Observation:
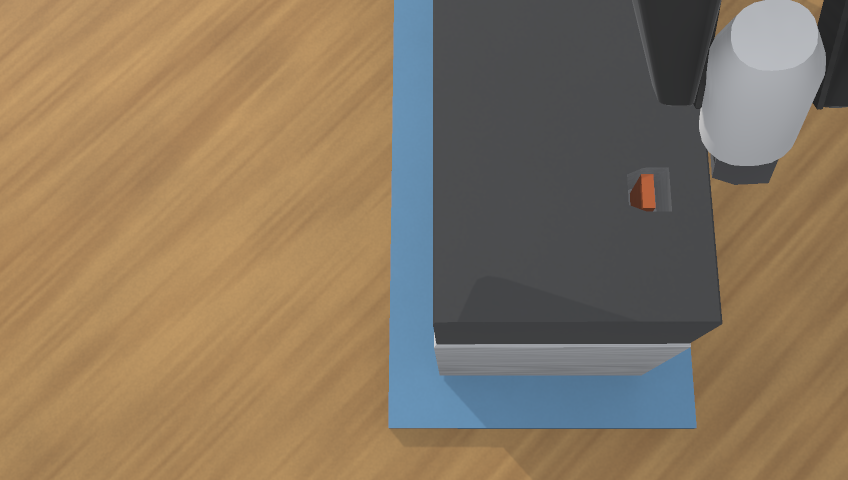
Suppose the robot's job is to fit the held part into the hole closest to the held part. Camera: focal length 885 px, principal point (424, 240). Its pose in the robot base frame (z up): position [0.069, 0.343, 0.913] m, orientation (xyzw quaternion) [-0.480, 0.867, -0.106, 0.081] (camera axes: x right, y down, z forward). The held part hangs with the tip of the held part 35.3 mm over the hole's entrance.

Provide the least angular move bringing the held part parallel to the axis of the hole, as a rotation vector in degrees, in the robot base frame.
[10, -6, 0]

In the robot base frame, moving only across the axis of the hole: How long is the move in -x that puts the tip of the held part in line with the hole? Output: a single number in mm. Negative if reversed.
-8

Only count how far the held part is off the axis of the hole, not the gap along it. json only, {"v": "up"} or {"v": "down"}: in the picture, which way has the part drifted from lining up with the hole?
{"v": "down"}

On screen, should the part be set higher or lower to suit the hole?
higher

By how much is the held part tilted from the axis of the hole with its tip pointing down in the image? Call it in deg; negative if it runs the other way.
0

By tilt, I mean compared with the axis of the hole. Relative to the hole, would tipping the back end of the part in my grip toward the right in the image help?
Yes

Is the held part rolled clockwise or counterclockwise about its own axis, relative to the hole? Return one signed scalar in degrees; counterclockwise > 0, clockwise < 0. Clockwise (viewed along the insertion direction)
-1

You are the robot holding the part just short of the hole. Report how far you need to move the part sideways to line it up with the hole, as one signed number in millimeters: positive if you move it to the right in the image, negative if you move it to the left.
-5 mm

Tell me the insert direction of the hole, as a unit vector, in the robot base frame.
[0.00, 0.00, -1.00]

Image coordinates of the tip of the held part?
(738, 157)

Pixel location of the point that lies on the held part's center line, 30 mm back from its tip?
(766, 61)

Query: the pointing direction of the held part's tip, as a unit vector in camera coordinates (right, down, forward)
[0.23, 0.25, 0.94]

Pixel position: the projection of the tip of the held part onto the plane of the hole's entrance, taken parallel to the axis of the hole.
(677, 227)

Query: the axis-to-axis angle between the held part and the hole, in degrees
11°
